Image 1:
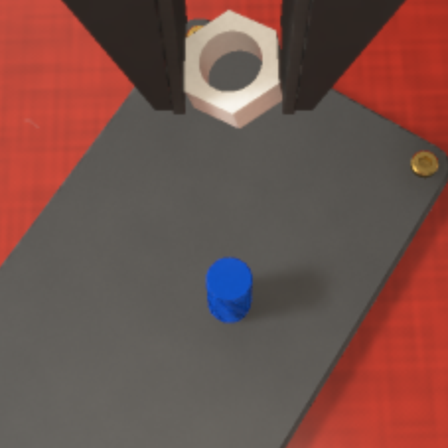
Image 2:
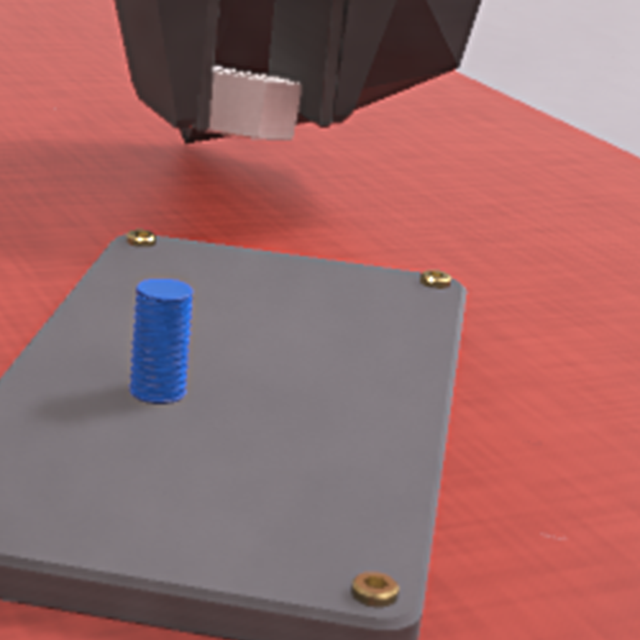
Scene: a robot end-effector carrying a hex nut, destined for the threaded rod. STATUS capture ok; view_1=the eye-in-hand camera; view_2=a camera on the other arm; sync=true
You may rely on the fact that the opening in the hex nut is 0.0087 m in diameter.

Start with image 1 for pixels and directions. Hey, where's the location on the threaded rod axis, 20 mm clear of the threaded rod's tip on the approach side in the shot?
[228, 238]
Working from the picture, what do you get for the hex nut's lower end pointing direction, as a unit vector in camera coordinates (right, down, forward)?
[0.15, 0.15, 0.98]
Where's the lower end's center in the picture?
[237, 79]
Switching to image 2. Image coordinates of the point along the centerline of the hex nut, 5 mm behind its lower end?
[237, 89]
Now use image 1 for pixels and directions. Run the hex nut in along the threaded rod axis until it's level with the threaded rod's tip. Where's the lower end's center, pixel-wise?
[237, 161]
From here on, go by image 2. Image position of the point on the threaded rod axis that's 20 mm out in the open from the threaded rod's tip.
[174, 145]
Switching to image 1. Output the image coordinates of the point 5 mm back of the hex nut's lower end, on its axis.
[232, 66]
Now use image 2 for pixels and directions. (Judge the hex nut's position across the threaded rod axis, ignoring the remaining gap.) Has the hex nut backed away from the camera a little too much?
No
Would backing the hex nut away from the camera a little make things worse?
No
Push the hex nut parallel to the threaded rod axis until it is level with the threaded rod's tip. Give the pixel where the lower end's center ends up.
[212, 350]
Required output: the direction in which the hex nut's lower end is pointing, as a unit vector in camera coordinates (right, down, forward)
[-0.16, 0.97, 0.16]
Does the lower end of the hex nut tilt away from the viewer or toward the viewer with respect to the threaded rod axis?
toward
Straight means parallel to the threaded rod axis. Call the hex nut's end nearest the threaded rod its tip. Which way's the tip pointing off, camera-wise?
Toward the camera.
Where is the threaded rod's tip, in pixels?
[164, 288]
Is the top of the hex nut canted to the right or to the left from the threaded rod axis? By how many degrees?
5° right
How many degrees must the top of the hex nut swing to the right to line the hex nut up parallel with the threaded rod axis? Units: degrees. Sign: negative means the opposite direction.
-5
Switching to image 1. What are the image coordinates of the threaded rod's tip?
[229, 278]
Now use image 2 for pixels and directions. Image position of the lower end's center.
[230, 131]
